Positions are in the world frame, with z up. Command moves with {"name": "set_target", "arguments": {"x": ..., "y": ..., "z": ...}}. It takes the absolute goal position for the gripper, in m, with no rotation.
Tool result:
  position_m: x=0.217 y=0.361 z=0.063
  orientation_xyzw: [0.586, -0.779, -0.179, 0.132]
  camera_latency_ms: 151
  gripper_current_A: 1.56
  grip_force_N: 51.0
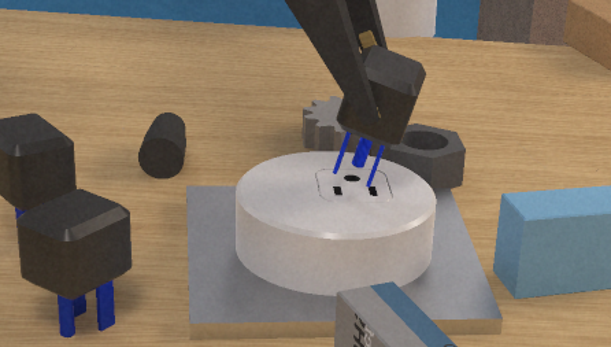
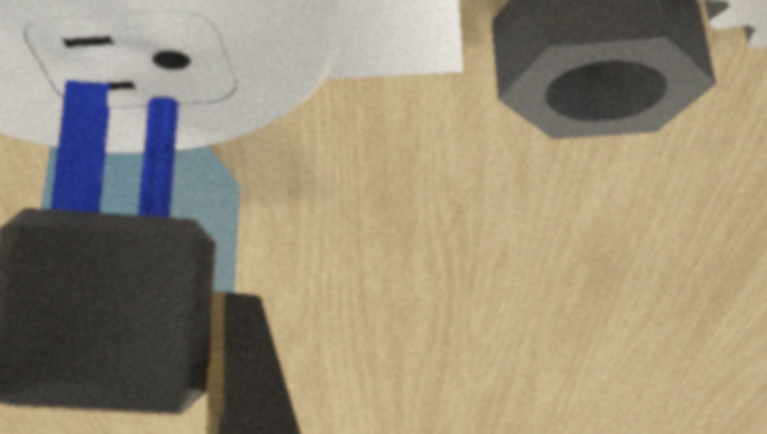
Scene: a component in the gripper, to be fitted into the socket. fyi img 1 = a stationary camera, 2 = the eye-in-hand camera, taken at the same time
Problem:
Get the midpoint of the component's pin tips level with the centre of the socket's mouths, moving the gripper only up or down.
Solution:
{"name": "set_target", "arguments": {"x": 0.217, "y": 0.361, "z": 0.057}}
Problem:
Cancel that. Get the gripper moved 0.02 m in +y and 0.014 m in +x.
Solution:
{"name": "set_target", "arguments": {"x": 0.231, "y": 0.381, "z": 0.063}}
